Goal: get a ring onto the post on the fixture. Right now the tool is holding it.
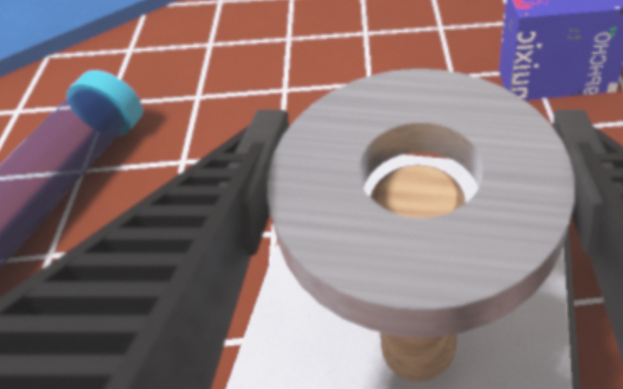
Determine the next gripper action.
It's lined up and straight, so push it straight on.

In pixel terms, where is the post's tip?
(417,195)

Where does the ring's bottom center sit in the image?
(420,197)

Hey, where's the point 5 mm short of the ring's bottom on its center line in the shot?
(420,180)

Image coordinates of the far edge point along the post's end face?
(417,165)

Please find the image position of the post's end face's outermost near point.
(417,228)

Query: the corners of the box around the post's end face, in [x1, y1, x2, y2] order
[378, 165, 456, 228]

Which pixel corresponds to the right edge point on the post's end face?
(456,195)

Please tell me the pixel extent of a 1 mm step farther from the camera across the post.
4.0

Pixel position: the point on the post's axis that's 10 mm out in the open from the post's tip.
(417,161)

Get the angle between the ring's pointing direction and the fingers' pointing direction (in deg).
74

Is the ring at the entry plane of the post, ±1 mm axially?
Yes

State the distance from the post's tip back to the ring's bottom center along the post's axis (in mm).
0

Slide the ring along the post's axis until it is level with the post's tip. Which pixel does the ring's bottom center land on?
(420,197)
